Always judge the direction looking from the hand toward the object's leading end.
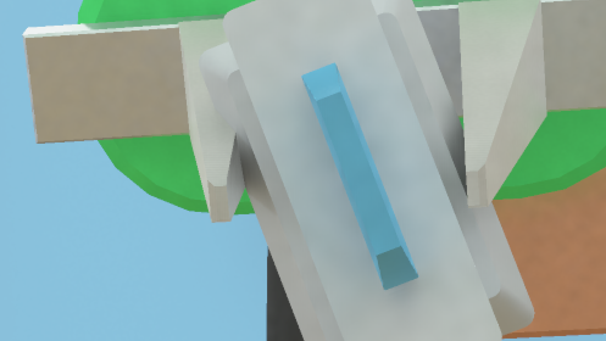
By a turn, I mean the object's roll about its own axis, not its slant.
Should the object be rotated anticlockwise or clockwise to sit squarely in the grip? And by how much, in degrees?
17.9° anticlockwise
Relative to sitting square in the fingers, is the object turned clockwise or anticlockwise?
Clockwise
